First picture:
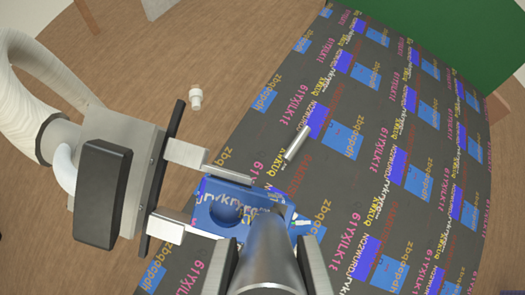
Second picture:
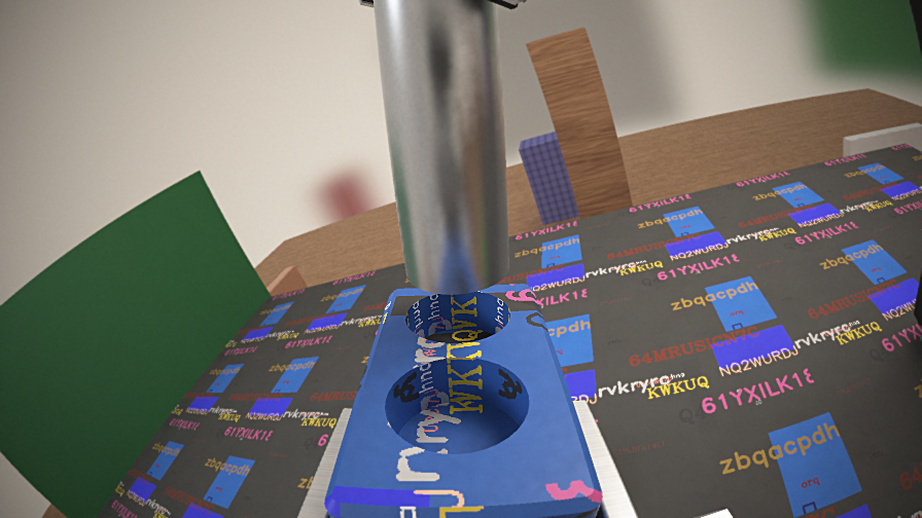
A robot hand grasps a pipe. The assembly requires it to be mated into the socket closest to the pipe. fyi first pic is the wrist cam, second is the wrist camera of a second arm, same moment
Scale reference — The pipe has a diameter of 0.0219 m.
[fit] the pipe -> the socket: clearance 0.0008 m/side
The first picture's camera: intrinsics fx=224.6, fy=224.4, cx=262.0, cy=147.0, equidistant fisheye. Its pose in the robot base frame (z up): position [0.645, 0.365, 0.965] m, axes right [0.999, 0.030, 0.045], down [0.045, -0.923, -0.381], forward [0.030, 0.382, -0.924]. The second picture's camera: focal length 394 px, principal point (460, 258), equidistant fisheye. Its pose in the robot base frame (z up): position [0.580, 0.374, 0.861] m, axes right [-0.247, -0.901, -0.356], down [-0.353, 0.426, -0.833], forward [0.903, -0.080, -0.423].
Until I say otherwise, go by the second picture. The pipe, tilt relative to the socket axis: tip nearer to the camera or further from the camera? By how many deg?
further, 4°

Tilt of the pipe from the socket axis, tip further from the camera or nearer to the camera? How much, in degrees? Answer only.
further, 4°

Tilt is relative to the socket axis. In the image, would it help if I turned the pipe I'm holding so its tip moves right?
No

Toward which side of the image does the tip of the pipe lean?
Right
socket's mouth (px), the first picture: (267, 223)
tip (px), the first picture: (268, 229)
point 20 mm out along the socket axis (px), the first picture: (269, 232)
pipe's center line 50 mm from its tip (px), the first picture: (267, 259)
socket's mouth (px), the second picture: (457, 313)
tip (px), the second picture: (457, 267)
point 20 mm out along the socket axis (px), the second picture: (453, 228)
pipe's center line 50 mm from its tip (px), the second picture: (436, 19)
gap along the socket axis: 11 mm
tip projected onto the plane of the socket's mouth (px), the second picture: (460, 313)
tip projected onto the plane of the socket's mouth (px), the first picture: (267, 224)
